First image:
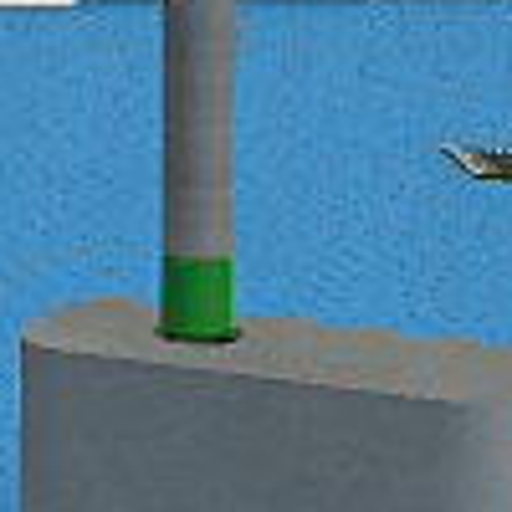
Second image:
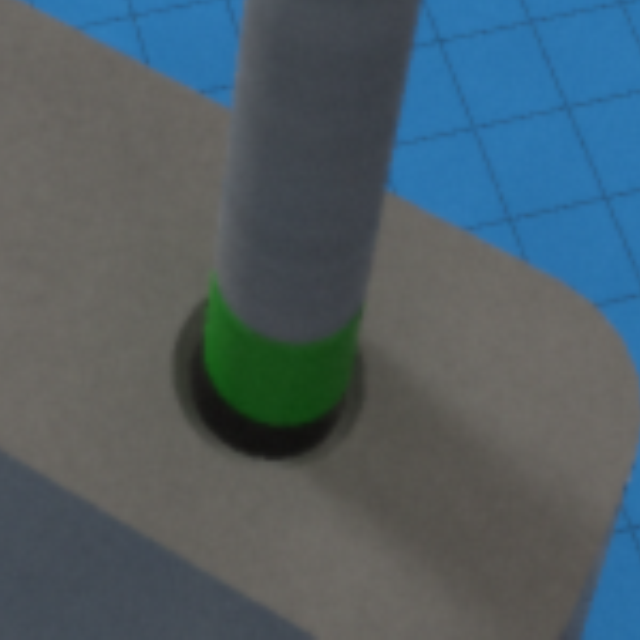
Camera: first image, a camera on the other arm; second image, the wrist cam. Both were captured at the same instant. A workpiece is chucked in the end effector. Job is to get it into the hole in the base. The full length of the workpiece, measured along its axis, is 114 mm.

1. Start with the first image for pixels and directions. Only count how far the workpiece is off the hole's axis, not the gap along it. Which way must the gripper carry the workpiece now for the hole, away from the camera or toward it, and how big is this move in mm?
Away from the camera, 0.9 mm.

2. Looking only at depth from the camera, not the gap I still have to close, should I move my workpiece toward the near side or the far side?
Toward the far side.

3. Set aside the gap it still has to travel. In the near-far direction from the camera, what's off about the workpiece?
It's too near the camera.
